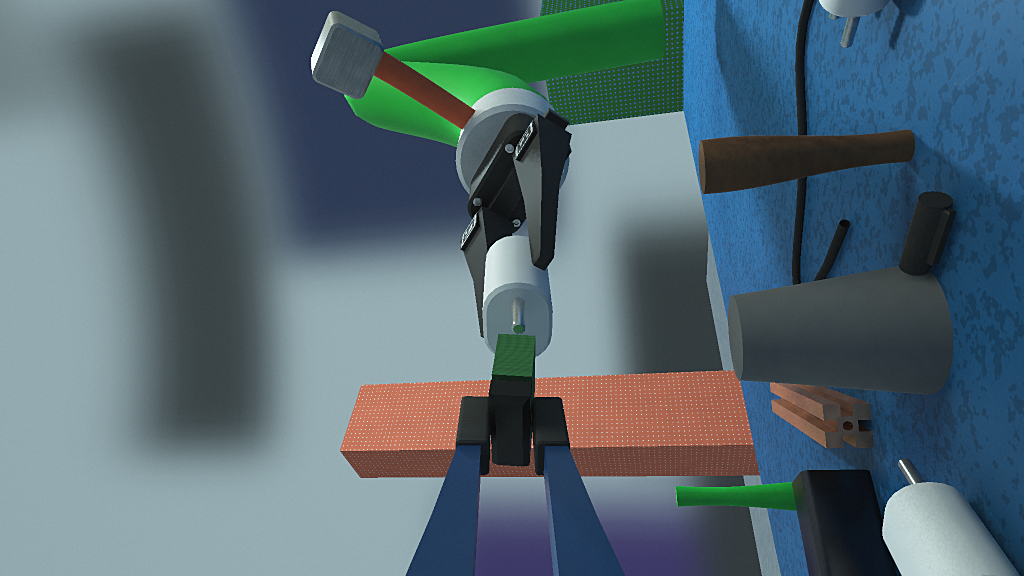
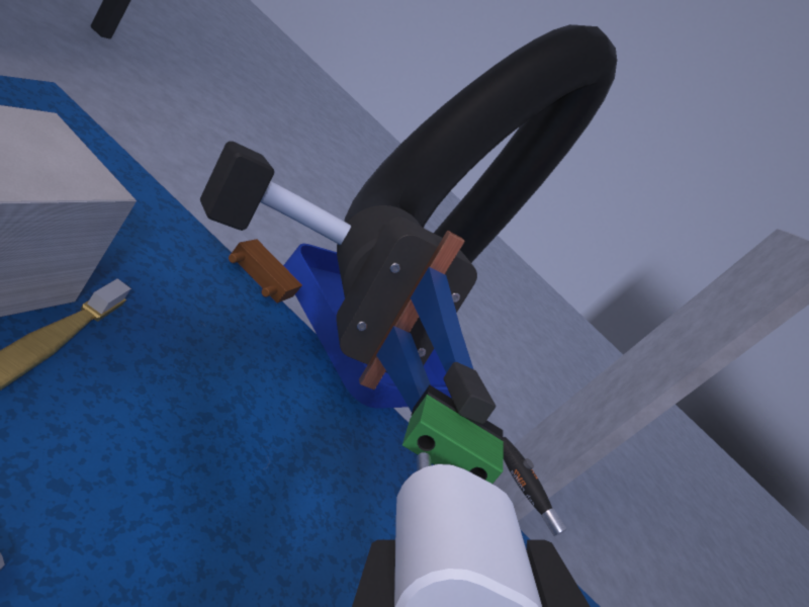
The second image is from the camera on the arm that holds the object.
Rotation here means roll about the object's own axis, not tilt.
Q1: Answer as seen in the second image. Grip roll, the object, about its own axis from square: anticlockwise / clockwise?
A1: clockwise
